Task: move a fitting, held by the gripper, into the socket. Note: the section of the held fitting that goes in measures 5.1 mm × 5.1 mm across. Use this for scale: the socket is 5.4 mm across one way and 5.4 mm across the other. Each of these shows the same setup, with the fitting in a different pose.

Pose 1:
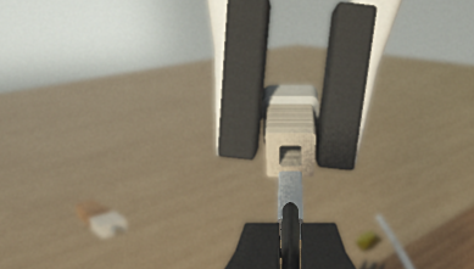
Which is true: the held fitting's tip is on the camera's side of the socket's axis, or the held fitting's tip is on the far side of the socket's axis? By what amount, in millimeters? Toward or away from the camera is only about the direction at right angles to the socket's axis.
0.0 mm
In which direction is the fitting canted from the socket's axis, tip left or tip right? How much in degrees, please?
0°
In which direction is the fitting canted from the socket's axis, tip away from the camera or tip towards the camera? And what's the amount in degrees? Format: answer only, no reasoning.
0°
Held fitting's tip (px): [290, 180]

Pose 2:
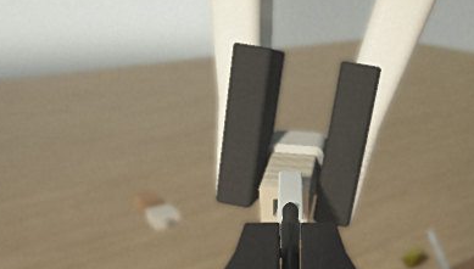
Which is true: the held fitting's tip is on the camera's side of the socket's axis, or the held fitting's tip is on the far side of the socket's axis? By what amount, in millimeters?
10.1 mm to the camera's side
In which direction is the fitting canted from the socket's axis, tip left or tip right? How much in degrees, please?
8° left
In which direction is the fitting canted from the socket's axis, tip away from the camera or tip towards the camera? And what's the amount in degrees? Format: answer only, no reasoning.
3° away
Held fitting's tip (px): [290, 180]

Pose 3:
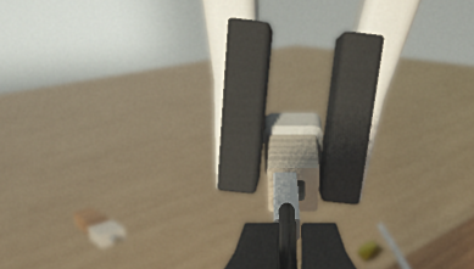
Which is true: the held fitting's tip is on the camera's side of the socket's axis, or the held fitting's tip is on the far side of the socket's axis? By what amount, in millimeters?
3.1 mm to the camera's side
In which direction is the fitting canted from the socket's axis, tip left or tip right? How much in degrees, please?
2° left
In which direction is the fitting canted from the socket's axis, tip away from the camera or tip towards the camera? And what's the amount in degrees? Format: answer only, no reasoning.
0°
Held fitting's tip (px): [284, 181]

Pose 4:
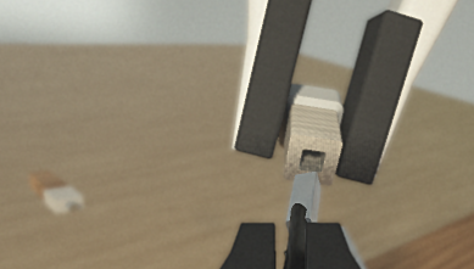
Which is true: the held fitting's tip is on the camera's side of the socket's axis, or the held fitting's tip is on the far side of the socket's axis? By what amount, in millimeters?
2.4 mm to the far side
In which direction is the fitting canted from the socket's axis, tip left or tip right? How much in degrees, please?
6° right
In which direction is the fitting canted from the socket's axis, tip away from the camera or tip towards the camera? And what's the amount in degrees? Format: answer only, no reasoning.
1° away
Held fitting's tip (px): [308, 182]
